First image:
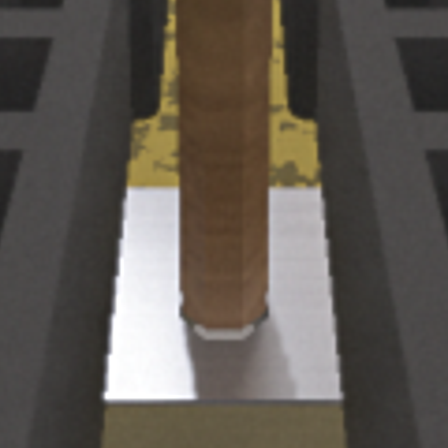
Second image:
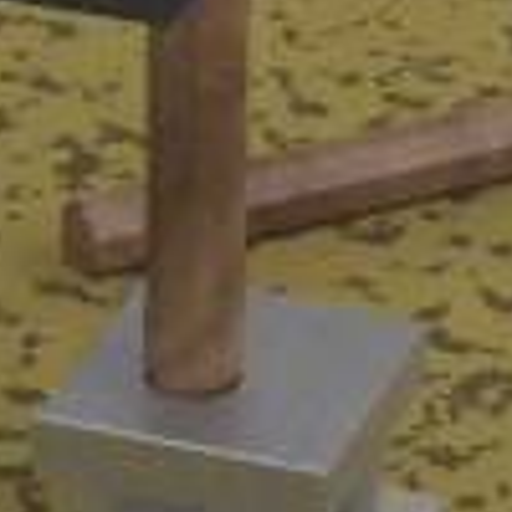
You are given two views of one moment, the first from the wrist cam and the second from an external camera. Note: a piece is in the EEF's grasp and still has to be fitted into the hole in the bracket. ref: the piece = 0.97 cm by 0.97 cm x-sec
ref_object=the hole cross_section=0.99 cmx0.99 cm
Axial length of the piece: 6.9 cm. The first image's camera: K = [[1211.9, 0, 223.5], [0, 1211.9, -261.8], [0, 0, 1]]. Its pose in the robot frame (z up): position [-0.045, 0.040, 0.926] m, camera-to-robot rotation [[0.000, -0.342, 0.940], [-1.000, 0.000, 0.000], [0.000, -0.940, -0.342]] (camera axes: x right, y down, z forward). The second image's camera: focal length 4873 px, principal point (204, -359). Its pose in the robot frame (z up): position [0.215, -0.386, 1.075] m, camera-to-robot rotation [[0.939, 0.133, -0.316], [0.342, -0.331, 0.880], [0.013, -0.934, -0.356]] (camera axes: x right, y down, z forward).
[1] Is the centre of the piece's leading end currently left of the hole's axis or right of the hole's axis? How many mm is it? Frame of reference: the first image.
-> 0.0 mm

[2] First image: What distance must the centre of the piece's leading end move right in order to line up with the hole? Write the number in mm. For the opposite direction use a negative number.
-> 0.0

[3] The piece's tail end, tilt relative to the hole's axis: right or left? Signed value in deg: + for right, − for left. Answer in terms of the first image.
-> 0
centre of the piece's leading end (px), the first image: (223, 297)
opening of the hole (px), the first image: (223, 303)
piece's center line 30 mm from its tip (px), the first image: (223, 73)
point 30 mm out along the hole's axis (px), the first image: (223, 79)
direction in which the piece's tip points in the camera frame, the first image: [0.00, 0.94, 0.34]
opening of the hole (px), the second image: (193, 376)
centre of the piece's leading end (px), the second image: (193, 369)
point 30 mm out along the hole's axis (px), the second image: (197, 121)
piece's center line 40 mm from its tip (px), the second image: (198, 26)
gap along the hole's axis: 0.8 mm
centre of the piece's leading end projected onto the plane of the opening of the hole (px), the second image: (193, 376)
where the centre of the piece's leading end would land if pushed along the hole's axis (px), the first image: (223, 303)
